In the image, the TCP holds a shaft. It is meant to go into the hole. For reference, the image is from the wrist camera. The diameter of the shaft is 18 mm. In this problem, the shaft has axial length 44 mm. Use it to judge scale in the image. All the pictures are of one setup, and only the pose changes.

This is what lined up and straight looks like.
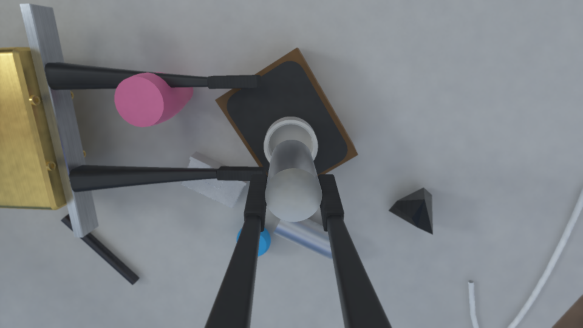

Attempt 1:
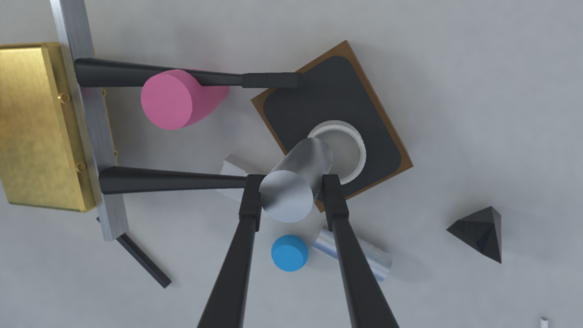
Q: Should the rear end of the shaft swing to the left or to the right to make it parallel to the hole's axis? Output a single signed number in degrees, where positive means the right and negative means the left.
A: +8
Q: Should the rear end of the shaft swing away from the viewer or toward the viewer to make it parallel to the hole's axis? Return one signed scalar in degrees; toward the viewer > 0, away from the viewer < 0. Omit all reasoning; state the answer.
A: +2
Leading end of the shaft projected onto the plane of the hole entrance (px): (313, 155)

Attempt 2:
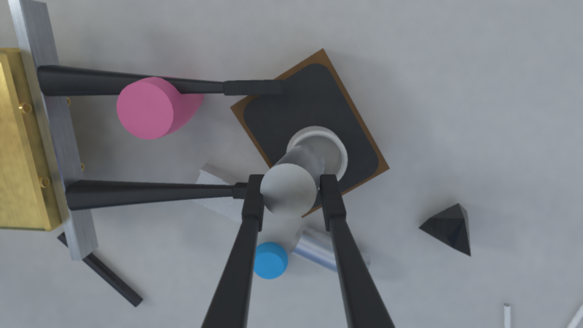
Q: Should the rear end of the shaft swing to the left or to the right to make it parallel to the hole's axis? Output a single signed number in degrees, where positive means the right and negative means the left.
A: +8
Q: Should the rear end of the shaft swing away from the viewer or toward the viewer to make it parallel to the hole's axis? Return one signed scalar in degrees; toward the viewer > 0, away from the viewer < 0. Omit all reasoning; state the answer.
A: -7
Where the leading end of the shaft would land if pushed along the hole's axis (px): (303, 162)

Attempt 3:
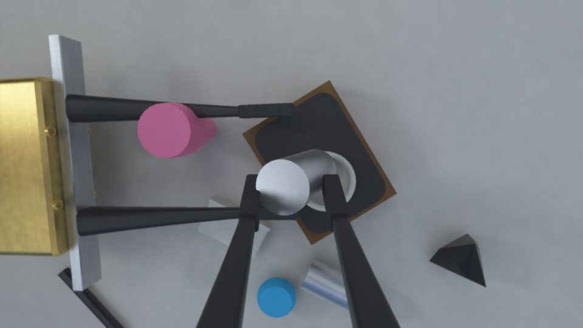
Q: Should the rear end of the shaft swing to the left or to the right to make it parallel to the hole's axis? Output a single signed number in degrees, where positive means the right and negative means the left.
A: +19
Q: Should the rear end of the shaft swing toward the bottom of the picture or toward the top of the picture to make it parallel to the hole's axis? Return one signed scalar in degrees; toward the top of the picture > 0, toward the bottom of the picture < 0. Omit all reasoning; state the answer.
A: +3
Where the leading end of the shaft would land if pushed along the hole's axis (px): (314, 168)

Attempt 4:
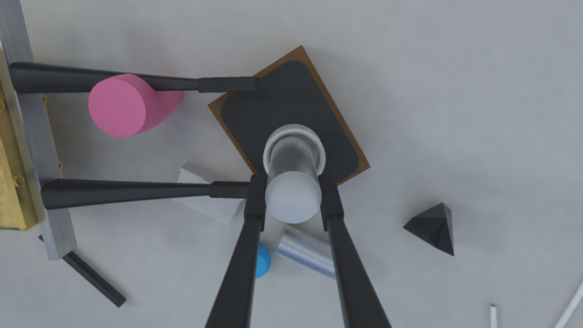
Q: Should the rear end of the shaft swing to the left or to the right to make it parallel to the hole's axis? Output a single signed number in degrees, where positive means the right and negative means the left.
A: 0
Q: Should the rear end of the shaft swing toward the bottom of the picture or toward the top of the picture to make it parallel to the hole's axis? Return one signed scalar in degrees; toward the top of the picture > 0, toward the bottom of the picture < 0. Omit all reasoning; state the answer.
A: +3
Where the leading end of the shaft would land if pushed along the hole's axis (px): (291, 156)

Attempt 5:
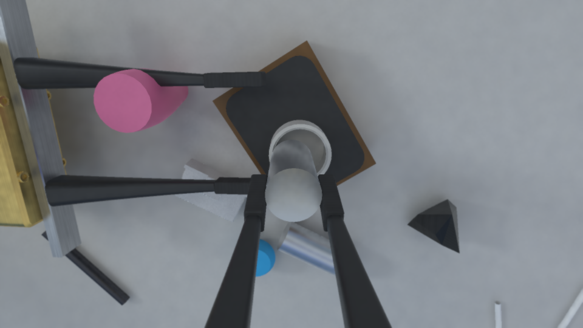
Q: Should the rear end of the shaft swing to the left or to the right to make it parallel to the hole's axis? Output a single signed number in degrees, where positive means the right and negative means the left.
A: 0
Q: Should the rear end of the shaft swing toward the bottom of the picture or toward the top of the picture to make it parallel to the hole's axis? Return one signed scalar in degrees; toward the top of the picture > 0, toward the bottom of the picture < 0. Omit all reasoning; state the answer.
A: 0
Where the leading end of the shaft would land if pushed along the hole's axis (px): (291, 159)

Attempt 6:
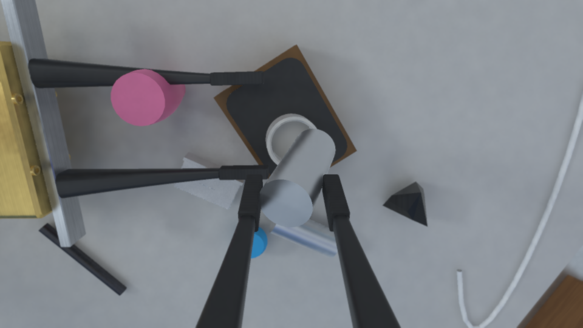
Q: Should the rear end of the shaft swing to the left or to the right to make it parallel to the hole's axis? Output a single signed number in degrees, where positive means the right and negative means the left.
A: +22
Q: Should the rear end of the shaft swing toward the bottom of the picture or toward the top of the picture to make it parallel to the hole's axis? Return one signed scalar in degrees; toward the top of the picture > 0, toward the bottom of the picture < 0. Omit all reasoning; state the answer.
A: +12
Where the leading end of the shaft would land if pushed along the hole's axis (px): (304, 136)

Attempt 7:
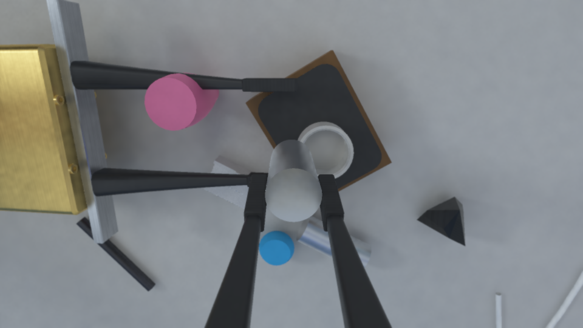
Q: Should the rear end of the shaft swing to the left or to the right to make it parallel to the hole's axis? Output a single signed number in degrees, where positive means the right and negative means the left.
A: 0
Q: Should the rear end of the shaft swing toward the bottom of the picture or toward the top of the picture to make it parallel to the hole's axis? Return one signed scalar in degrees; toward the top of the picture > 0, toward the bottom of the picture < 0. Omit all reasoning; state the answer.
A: 0
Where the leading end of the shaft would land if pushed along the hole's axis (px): (291, 150)
